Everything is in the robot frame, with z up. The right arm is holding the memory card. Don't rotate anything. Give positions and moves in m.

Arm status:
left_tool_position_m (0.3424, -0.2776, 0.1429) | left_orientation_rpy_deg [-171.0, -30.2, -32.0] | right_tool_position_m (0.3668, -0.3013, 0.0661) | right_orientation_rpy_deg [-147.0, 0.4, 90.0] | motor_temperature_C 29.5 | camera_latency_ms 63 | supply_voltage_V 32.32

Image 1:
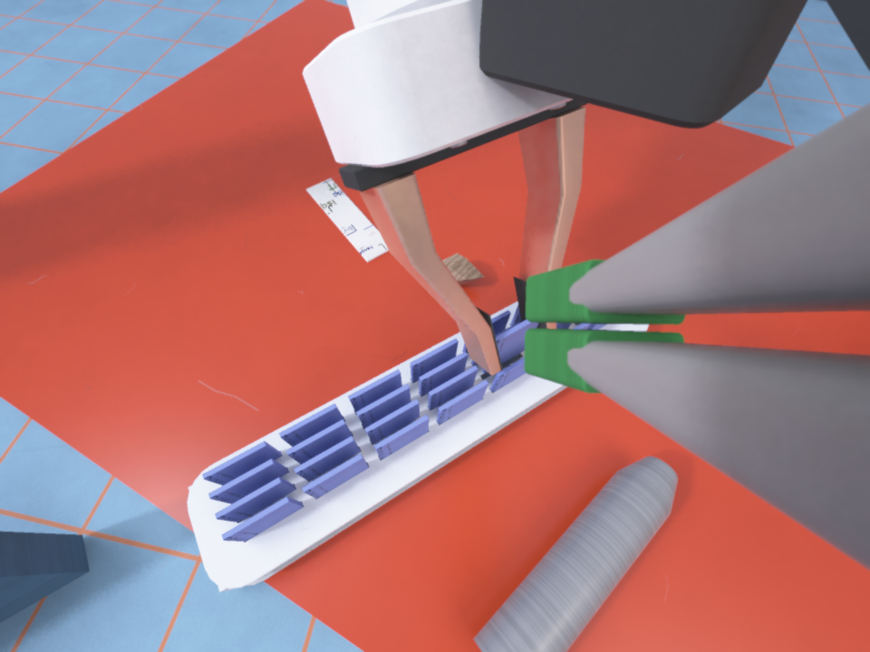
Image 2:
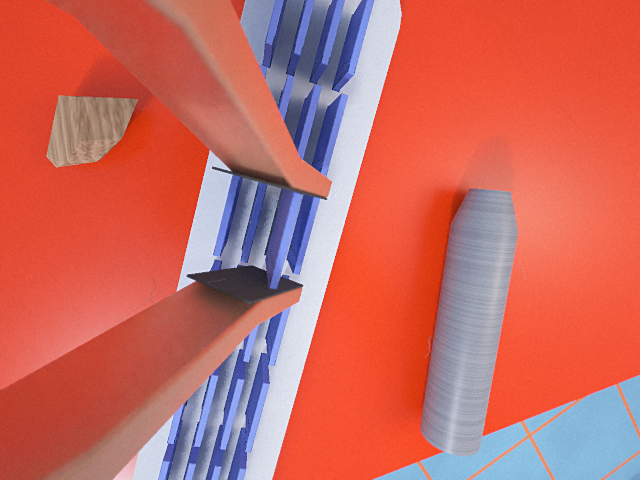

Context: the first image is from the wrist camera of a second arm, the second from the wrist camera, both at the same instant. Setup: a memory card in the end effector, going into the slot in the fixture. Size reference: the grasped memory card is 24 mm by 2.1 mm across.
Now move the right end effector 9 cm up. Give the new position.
(0.3668, -0.3013, 0.1561)
